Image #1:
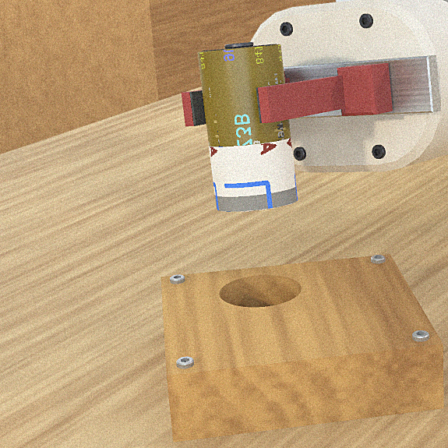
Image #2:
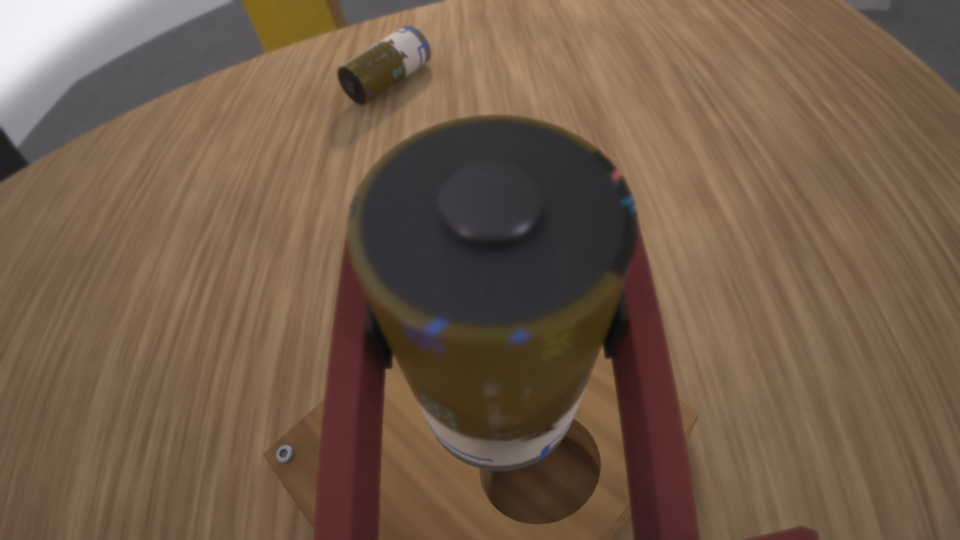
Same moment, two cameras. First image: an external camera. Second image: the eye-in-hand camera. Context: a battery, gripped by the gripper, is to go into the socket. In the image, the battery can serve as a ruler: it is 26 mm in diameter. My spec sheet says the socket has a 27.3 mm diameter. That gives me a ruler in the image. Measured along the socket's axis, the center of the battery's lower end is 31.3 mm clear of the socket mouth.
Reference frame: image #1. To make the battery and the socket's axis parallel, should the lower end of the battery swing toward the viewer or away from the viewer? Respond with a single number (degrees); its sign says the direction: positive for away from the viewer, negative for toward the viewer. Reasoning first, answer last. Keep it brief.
If it were straight, the battery would be seen about 71° from end-on
It's seen about 82° from end-on
Its back end leans 82 - 71 = 11° away from the viewer, so its lower end points toward the viewer
Answer: 11
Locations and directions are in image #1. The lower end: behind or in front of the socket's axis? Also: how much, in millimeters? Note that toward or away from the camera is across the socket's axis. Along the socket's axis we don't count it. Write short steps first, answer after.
Image #1: lower end at (257, 205), socket at (260, 290)
Image #2: lower end at (500, 398), socket at (539, 465)
Let g be the gap along the axis, d the offset away from image #1's camera, and s the offset to the right in image #1
s ≈ 0.9 mm
In image #1 it looks 27.2 mm out along the axis: 0.92 g + 0.39 d = 27.2
In image #2 it looks 13.3 mm out along the axis: 0.31 g - 0.86 d - 0.41 s = 13.3
Solving: g = 31.5 mm, d = -4.5 mm
Answer: in front, 4.5 mm
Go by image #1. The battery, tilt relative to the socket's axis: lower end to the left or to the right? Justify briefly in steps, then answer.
Lower end at (257, 205)
50 mm back along its center line: (239, 47)
If it were straight, that would be at (246, 49)
The difference has a component of 7.4 px to the left
At about 3.27 px/mm, that's 7.4 / 3.27 = 2.3 mm
Its back end leans asin(2.3 / 50) = 3° that way, so its lower end points to the right
Answer: right
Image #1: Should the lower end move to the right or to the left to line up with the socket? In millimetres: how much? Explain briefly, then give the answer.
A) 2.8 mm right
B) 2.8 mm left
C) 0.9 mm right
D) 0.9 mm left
Lower end at (257, 205), socket at (260, 290)
Gap along the axis ≈ 31.3 mm
Pushed straight in, it lands at (263, 295)
Its miss has a component of 2.7 px to the right
Scale that way ≈ 3.05 px/mm
Offset = 2.7 / 3.05 = 0.9 mm
Answer: D
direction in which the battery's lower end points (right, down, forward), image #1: [0.09, 0.98, 0.17]
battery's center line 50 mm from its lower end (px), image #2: (491, 205)
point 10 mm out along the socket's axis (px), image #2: (534, 451)
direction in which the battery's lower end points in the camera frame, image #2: [0.05, 0.55, 0.83]
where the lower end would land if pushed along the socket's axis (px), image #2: (523, 455)
